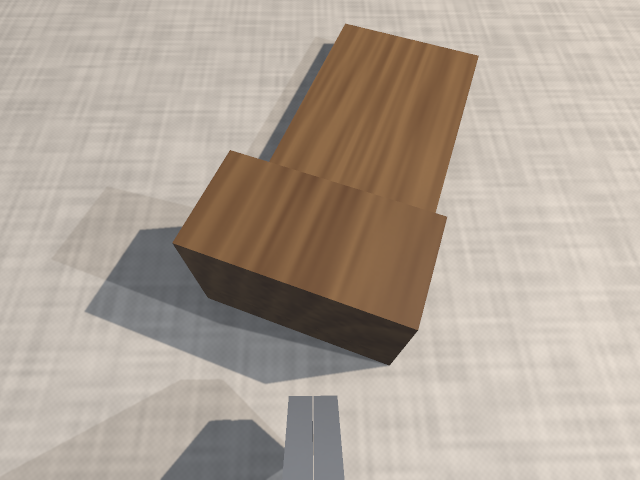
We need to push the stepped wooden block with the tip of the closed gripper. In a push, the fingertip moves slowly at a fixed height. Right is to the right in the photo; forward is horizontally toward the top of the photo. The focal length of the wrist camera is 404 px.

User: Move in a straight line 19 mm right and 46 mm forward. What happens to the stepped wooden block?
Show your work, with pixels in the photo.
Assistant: The push goes from [313, 429] to [379, 251].
In the photo, it goes mostly up.
The center of mass is at [347, 189].
The push's line passes right of the center of mass.
Pushing up, right of the center of mass, turns it counterclockwise.
Answer: It slides, and turns counterclockwise by about 15° (seen from above).

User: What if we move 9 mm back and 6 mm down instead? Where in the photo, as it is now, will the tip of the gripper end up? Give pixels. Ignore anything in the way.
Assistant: [312, 474]
